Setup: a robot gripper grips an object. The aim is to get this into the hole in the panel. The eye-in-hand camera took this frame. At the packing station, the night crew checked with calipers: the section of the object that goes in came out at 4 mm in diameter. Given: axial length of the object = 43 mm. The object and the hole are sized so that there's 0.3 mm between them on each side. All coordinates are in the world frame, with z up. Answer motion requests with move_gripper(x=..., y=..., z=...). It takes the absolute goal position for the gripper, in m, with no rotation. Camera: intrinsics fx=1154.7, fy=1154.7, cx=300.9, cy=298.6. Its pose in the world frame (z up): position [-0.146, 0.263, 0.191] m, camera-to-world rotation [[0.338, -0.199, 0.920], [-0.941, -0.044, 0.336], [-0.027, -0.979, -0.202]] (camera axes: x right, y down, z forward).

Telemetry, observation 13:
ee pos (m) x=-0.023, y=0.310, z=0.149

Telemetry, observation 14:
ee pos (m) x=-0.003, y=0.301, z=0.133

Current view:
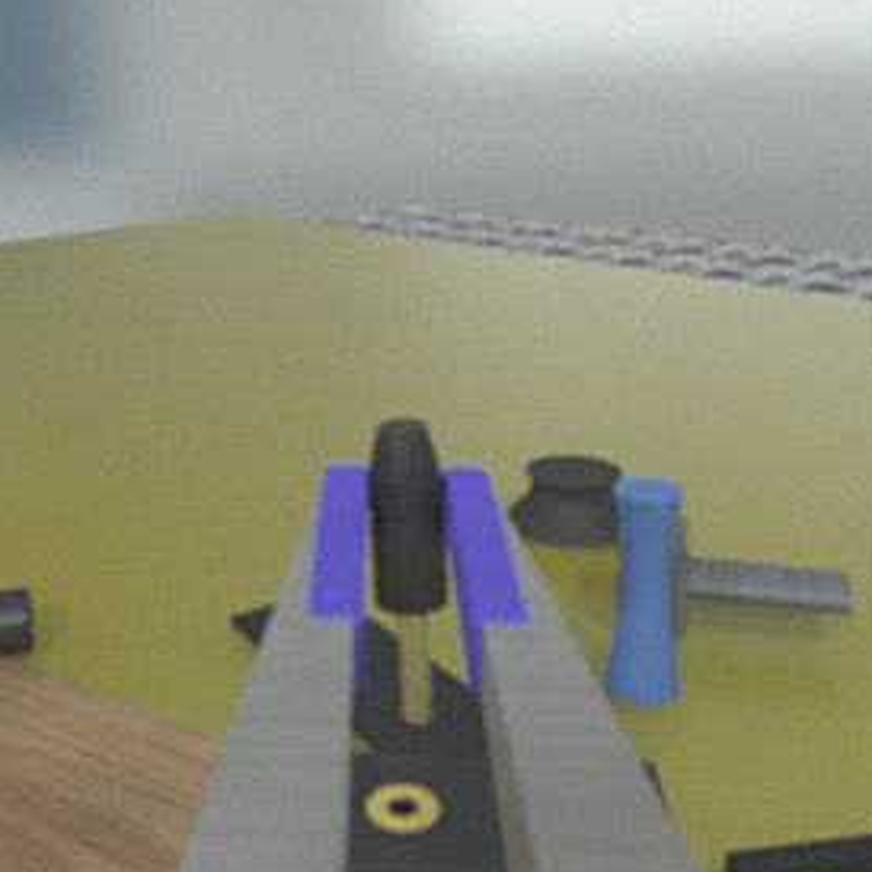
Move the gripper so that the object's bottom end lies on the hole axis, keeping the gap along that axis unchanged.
move_gripper(x=-0.004, y=0.303, z=0.133)
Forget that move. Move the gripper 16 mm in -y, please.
move_gripper(x=-0.003, y=0.285, z=0.133)
